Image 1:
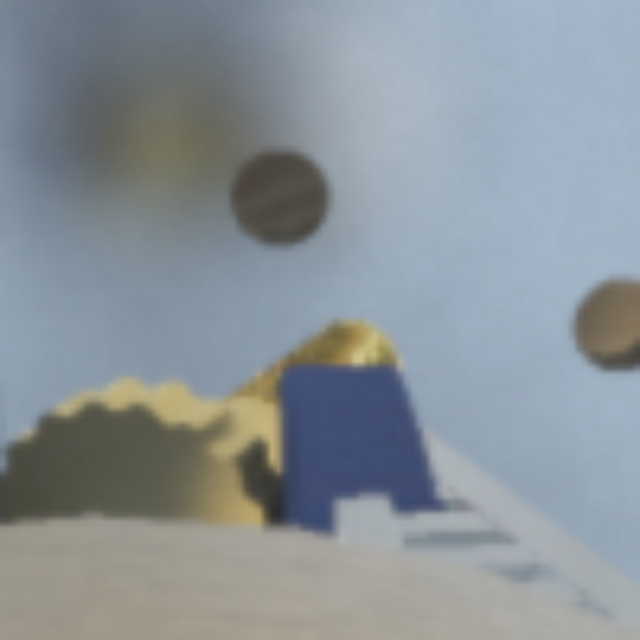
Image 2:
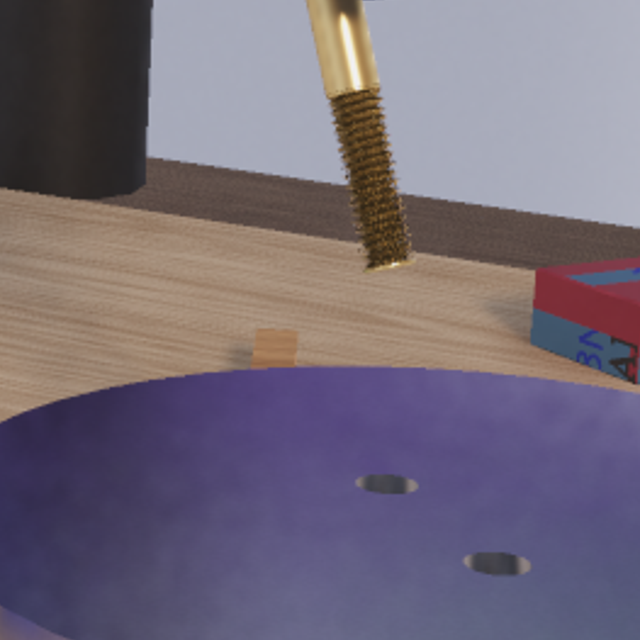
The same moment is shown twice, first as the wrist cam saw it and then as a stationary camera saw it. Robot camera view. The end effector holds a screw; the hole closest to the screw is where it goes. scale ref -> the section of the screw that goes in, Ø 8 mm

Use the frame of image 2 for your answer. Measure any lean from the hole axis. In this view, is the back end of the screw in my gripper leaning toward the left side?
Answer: Yes
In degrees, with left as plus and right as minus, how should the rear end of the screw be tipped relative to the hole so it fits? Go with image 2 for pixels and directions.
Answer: -16°
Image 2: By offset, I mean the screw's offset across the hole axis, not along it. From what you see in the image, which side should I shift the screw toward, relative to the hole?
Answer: The right
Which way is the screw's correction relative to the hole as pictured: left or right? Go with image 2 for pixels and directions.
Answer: Right
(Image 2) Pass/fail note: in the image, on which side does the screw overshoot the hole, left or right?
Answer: Left
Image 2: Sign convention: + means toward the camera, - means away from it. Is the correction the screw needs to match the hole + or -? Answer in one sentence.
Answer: The correction is -.
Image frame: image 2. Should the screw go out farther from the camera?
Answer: Yes
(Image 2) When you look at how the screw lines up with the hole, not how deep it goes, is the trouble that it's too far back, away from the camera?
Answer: No
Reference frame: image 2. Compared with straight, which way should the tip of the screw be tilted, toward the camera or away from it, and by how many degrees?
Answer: Away from the camera, 14°
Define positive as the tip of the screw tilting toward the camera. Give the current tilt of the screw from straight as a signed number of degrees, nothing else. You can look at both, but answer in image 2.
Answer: 14
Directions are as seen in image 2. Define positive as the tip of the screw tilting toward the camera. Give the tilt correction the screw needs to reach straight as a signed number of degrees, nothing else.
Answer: -14
